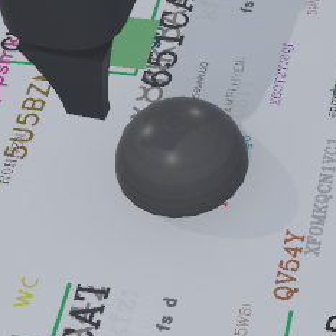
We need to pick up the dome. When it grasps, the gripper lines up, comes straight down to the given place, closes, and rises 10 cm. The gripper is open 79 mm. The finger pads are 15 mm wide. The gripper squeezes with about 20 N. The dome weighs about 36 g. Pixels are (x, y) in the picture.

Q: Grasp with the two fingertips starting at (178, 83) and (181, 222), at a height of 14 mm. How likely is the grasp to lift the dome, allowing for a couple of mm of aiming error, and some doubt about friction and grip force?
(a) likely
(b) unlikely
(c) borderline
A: c
